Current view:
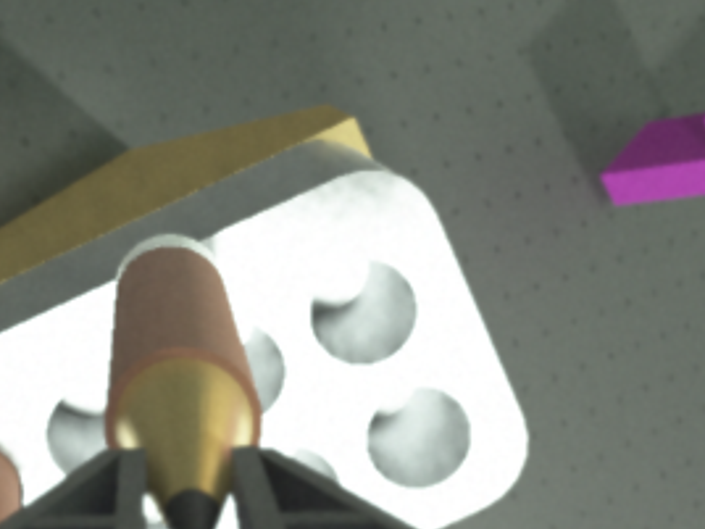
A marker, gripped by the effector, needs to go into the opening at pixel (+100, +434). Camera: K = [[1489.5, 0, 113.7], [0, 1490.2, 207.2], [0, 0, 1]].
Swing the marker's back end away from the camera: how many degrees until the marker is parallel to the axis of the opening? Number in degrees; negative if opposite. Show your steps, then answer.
Leading end at [169, 287]
50 mm back along its center line: [177, 366]
If it were straight, that would be at [208, 379]
The difference has a component of 20.0 px toward the camera
At about 7.76 px/mm, that's 20.0 / 7.76 = 2.6 mm
Its back end leans asin(2.6 / 50) = 3° that way, so its leading end points away from the camera
=> 3
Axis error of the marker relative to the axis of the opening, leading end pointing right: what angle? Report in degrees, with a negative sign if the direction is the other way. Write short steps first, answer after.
Leading end at [169, 287]
50 mm back along its center line: [177, 366]
If it were straight, that would be at [208, 379]
The difference has a component of 26.8 px left
At about 8.07 px/mm, that's 26.8 / 8.07 = 3.3 mm
Its back end leans asin(3.3 / 50) = 4° that way, so its leading end points right
=> 4
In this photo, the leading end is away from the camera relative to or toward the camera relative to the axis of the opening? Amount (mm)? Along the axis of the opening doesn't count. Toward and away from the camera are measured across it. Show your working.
Leading end at [169, 287], opening at [100, 434]
Gap along the axis ≈ 11.7 mm
Pushed straight in, it lands at [162, 271]
Its miss has a component of 141.9 px toward the camera
Scale that way ≈ 5.81 px/mm
Offset = 141.9 / 5.81 = 24.4 mm
=> toward, 24.4 mm
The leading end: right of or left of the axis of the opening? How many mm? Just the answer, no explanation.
right, 16.9 mm
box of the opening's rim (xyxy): [44, 381, 155, 487]
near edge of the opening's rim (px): [86, 383]
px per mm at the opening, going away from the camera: 5.7
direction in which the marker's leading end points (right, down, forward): [0.02, -0.14, 0.99]
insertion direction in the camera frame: [-0.06, -0.17, 0.98]
